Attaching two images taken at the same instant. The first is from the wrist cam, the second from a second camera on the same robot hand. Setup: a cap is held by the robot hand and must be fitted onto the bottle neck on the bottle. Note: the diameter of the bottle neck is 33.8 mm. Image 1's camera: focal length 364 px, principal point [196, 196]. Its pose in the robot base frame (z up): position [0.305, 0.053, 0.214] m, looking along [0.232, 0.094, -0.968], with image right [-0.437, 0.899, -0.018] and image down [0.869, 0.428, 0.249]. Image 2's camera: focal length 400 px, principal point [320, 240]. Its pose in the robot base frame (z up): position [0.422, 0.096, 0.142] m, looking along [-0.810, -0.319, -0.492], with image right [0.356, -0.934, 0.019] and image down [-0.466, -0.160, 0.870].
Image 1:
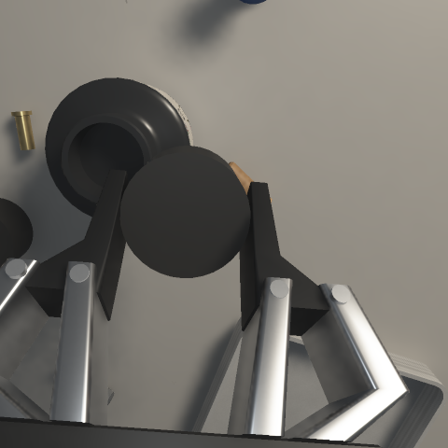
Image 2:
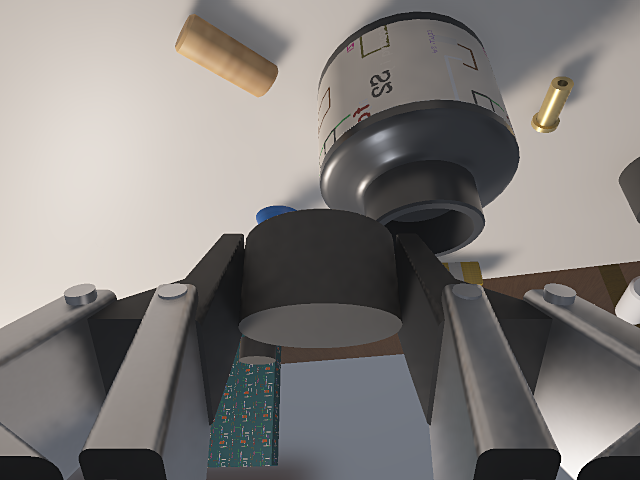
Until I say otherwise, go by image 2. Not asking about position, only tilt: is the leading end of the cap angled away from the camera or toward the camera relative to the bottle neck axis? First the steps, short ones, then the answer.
Leading end at [319, 246]
20 mm back along its center line: [320, 322]
If it were straight, that would be at [320, 321]
The difference has a component of 0.8 px away from the camera
At about 1.47 px/mm, that's 0.8 / 1.47 = 0.5 mm
Its tail end leans asin(0.5 / 20) = 1° that way, so its leading end points toward the camera
So: toward

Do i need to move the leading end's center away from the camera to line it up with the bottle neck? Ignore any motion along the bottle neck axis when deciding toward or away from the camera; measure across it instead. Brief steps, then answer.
Image 2: leading end at [319, 246], bottle neck at [424, 235]
Image 1: leading end at [187, 200], bottle neck at [105, 161]
Let g be the gap along the axis, d the offset away from image 2's camera, and s the offset to the right in image 2
s ≈ -28.8 mm
In image 2 it looks -1.4 mm out along the axis: 0.88 g + 0.48 d + 0.07 s = -1.4
In image 1 it looks 25.7 mm across the axis (down is positive): -0.9 d - 0.44 s = 25.7
Solving: g = 8.6 mm, d = -14.5 mm
So: yes
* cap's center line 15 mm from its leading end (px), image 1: [185, 211]
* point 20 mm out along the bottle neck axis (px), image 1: [89, 171]
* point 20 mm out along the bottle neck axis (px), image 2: [435, 299]
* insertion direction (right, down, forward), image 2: [-0.02, -0.87, 0.49]
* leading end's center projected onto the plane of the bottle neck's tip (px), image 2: [318, 219]
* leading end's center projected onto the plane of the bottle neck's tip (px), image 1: [188, 194]

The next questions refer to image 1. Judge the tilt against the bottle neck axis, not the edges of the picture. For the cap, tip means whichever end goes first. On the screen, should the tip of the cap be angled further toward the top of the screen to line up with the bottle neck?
Yes

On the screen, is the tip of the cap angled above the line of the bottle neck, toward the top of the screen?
No
